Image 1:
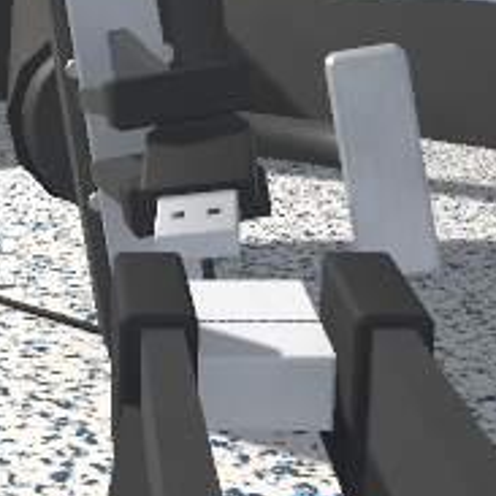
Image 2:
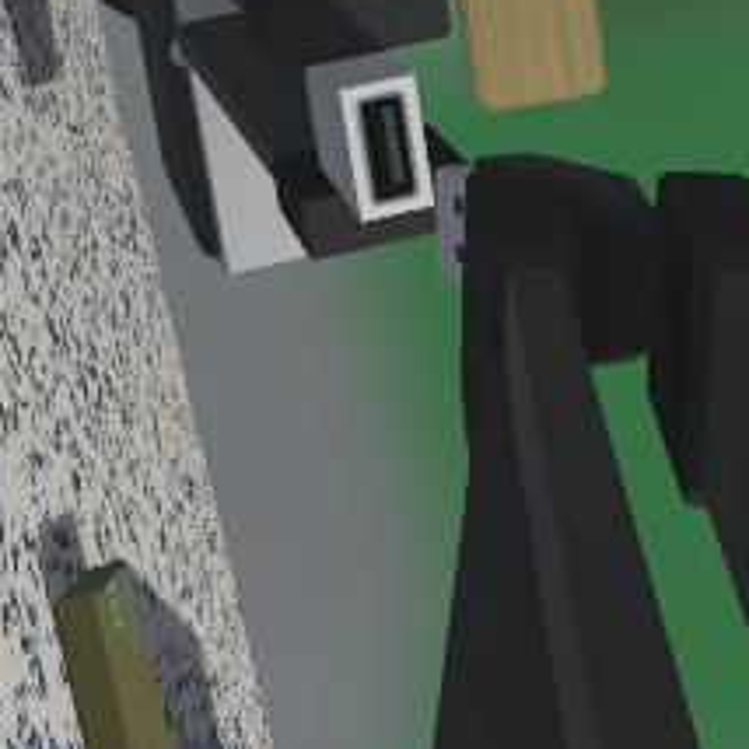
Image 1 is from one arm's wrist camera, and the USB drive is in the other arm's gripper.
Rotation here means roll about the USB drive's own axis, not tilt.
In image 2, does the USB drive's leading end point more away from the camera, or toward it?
away

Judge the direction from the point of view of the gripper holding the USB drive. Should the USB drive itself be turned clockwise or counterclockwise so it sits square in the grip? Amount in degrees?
3° clockwise

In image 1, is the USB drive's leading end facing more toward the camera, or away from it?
toward

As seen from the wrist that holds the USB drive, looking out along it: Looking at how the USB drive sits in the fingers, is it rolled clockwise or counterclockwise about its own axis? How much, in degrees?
3° counterclockwise

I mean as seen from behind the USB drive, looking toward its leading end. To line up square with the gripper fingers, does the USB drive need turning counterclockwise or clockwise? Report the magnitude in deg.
3° clockwise
